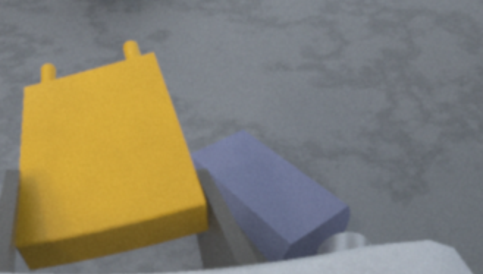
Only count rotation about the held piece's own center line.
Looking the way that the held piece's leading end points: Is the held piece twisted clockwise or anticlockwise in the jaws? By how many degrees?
18° anticlockwise
